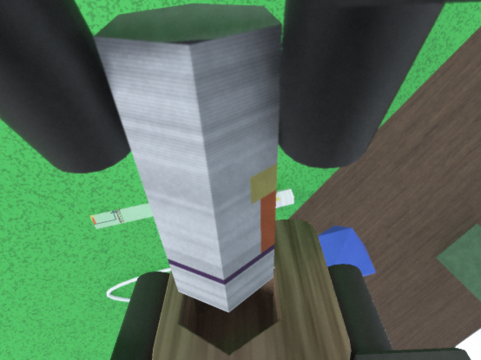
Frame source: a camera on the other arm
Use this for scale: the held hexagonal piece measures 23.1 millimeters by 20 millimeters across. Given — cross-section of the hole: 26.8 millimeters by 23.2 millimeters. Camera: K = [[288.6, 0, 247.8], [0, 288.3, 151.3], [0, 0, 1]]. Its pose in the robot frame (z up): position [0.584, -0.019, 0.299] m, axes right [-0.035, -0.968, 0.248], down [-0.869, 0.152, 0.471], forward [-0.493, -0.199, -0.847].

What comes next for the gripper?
Tilt the held hexagonal piece's rear end 4° away from the viewer, pivoting on its leading end. Turn it 6° clockwise, as seen from its rear end. Then push it straight in.

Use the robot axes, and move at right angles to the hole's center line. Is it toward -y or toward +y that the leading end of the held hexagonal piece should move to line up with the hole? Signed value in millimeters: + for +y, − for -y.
-0.6

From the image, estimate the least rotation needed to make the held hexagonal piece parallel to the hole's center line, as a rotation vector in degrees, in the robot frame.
[0, 4, -1]

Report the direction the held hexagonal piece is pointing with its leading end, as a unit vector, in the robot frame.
[-0.99, -0.02, -0.11]

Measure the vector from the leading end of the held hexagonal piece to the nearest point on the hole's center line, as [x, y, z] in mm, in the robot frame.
[0.0, -0.6, 0.2]
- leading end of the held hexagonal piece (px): [224, 260]
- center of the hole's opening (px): [230, 293]
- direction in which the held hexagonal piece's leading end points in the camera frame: [0.03, 0.81, 0.59]
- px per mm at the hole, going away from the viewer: 3.8
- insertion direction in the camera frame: [0.02, 0.85, 0.53]
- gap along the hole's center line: 12.8 mm
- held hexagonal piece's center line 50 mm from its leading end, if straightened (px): [199, 18]
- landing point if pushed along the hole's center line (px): [228, 293]
